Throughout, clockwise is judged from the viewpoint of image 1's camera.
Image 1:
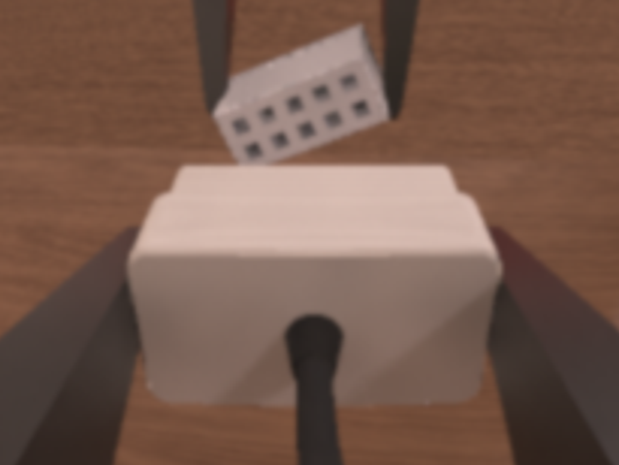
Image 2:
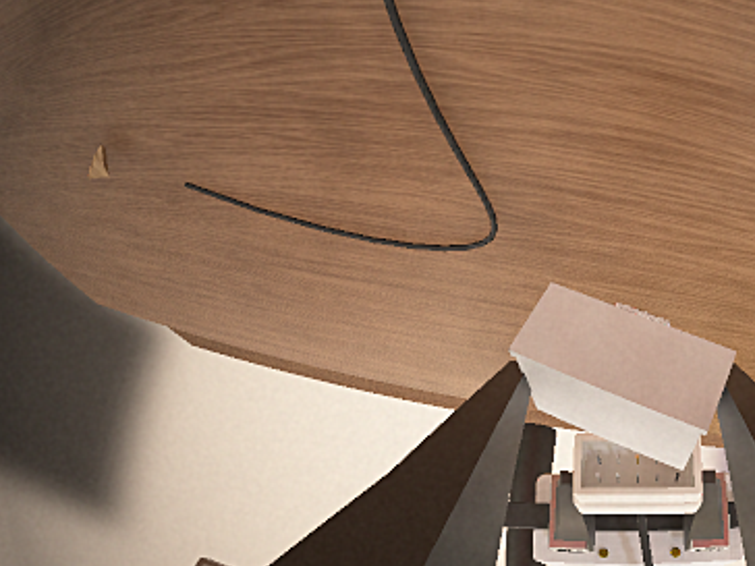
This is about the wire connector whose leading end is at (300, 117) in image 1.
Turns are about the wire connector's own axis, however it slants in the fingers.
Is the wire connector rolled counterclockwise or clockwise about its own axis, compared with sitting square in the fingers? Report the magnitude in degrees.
counterclockwise, 23.4°
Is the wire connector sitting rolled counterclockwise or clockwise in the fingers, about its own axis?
counterclockwise
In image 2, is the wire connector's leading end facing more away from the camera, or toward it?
away
